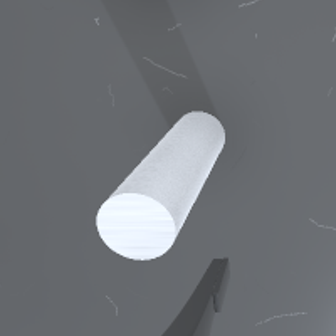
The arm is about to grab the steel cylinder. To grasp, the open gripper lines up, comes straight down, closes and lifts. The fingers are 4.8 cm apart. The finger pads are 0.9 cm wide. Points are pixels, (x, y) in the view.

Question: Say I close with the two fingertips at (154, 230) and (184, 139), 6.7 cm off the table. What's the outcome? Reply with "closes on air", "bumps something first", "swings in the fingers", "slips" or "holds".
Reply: holds
